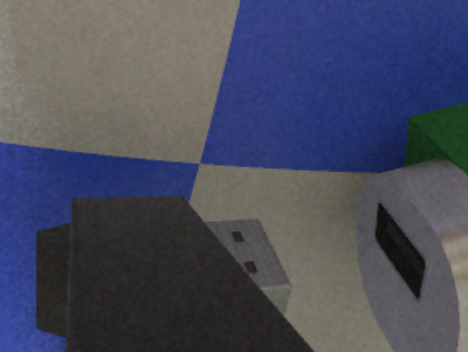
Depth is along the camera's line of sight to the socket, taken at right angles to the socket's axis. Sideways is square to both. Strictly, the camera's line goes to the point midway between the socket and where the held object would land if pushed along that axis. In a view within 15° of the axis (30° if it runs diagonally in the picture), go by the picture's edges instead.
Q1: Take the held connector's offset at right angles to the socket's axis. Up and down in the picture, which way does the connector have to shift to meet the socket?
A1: Down

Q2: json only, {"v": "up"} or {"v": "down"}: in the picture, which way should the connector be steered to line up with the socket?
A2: {"v": "down"}

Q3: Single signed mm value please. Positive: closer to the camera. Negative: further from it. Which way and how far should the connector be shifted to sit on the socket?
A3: -3.0

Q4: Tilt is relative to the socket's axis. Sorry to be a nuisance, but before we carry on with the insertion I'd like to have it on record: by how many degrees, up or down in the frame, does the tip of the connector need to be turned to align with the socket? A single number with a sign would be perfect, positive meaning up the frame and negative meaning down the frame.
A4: +7°

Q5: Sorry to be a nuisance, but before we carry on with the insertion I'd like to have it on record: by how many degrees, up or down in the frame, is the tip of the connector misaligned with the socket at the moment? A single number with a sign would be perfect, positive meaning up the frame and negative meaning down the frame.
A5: -7°

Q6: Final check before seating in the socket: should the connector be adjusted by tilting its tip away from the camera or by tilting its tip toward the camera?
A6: It should be adjusted by tilting its tip 6° toward the camera.

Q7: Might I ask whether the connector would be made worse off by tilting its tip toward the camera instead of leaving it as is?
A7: No

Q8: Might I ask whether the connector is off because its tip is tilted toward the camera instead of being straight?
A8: No
